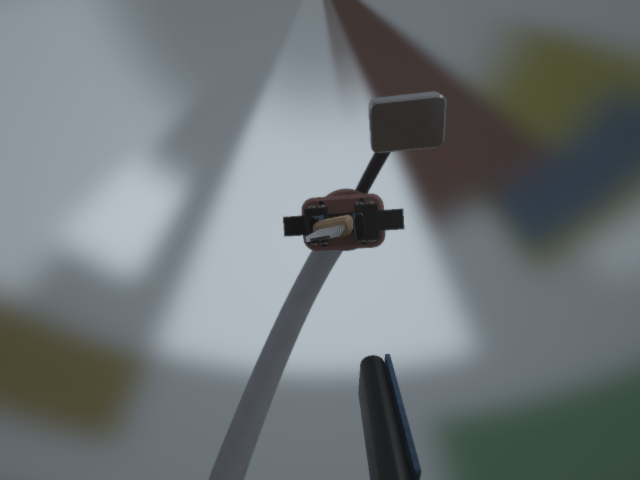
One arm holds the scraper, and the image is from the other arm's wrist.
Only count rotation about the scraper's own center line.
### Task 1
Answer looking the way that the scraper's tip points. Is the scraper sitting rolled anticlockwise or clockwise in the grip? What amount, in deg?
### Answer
clockwise, 7°

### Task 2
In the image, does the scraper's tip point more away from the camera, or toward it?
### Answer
toward

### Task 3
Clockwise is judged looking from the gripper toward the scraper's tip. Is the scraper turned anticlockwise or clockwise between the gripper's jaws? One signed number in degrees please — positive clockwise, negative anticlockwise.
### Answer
+7
